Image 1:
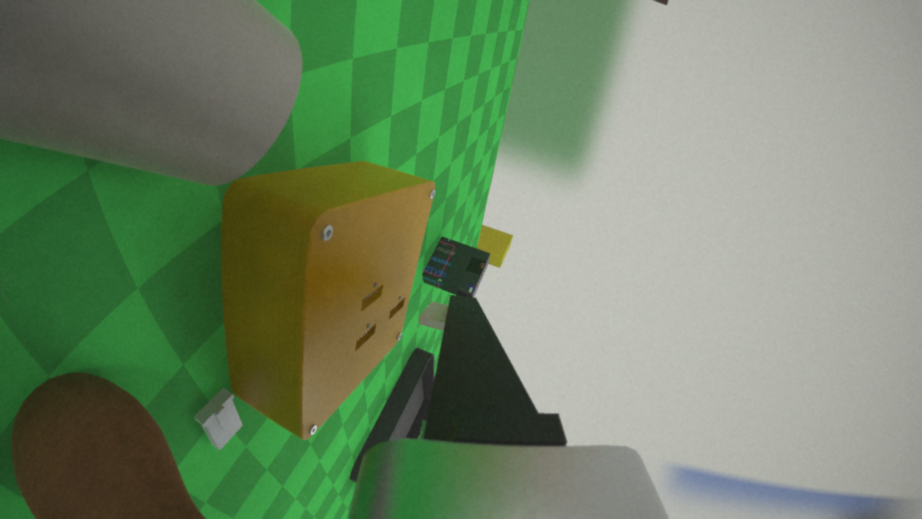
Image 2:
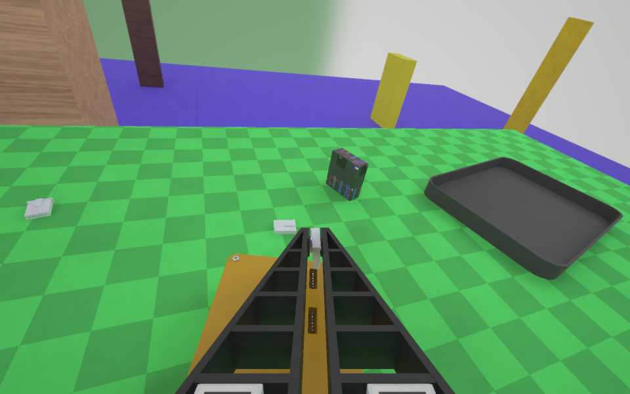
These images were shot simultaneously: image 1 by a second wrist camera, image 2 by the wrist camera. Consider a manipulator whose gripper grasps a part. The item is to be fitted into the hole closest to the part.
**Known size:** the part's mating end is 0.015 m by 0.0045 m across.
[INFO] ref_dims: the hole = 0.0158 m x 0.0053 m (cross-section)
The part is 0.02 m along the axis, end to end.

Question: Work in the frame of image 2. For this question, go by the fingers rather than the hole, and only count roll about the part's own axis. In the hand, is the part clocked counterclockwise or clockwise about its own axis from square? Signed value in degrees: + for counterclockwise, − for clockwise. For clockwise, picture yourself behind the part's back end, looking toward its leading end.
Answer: 4

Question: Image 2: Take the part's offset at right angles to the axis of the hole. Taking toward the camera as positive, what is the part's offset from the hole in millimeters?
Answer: -6 mm

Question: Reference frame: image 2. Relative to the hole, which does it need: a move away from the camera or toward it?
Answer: toward
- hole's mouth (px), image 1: (397, 308)
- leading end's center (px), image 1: (425, 312)
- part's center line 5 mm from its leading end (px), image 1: (435, 314)
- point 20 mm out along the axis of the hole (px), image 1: (437, 324)
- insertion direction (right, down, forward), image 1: [-0.92, -0.33, 0.18]
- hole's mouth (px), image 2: (313, 278)
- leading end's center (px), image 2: (315, 259)
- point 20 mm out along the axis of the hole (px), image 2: (318, 258)
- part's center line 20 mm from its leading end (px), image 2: (315, 237)
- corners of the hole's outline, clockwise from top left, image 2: (309, 268), (317, 269), (317, 289), (309, 288)
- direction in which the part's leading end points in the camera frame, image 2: [0.00, 0.80, 0.59]
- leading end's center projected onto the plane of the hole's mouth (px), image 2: (313, 271)
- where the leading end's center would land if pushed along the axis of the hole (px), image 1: (402, 303)

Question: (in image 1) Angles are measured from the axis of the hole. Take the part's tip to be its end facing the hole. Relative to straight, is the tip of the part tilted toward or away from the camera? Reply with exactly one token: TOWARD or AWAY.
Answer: AWAY

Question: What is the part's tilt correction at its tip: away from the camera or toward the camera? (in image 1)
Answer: The tip needs 5° toward the camera.
